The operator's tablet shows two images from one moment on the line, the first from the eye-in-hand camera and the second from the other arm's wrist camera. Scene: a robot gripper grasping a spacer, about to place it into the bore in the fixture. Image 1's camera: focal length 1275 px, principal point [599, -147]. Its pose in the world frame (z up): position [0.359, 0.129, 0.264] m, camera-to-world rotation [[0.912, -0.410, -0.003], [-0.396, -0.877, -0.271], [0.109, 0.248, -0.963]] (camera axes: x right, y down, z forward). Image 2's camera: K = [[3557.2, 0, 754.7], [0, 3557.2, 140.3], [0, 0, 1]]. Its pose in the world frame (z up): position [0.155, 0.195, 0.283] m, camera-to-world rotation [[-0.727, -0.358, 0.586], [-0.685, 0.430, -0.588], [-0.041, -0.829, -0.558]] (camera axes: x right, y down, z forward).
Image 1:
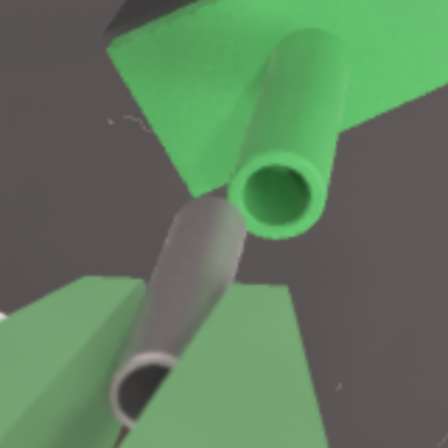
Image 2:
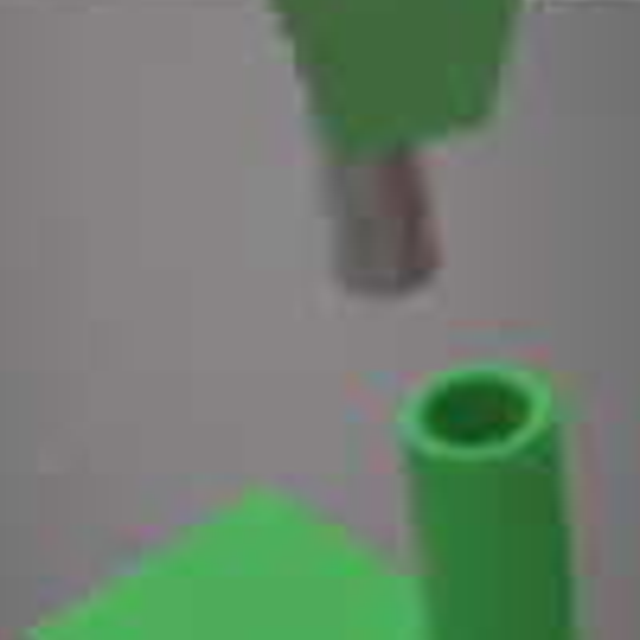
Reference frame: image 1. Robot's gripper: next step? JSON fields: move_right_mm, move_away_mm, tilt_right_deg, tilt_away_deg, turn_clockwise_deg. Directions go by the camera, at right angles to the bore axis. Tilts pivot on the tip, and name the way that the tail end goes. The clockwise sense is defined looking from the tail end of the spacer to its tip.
{"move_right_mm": 5.7, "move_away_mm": 4.5, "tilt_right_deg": 0, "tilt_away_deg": 2, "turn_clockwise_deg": 0}
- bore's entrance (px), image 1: [275, 197]
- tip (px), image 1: [209, 229]
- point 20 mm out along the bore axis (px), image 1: [248, 299]
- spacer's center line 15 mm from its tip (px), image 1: [181, 314]
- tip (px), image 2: [387, 266]
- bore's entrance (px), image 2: [477, 409]
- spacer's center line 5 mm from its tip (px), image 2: [376, 204]
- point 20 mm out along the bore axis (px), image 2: [451, 173]
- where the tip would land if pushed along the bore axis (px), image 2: [411, 465]
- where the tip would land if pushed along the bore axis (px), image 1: [237, 149]

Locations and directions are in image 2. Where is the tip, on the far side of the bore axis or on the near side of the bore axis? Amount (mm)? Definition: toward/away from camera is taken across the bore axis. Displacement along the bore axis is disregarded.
near side, 5.3 mm

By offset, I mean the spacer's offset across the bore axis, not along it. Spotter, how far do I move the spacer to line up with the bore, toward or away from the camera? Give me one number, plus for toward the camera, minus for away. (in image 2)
-5.3 mm
